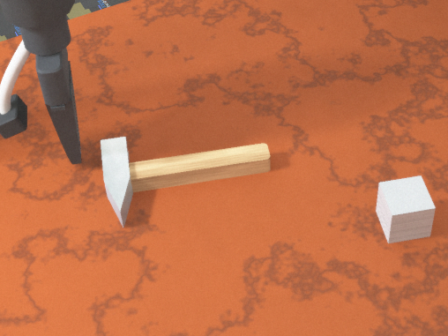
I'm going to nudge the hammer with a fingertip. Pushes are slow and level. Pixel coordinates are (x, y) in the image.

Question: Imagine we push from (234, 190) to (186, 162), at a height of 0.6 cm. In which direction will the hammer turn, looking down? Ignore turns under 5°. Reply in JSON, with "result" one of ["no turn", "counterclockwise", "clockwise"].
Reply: {"result": "counterclockwise"}
